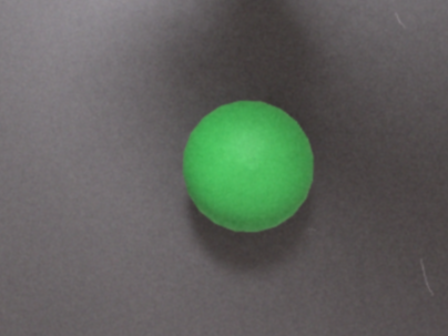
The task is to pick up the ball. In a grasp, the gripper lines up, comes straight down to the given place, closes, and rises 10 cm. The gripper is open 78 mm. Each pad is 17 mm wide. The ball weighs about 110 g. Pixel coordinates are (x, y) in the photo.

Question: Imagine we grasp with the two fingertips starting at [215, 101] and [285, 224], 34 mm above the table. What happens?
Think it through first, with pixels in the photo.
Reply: Way in: clear.
The fingers overlap it by 38 mm from their tips.
Width at the pads: 71 mm
Once gripped, the pads press on it head-on.
Weight: about 110 g
Center of mass: [247, 166], 2 mm horizontally from the middle of where it's gripped
The pads can hold that.
Answer: It's held firmly, and lifts cleanly.
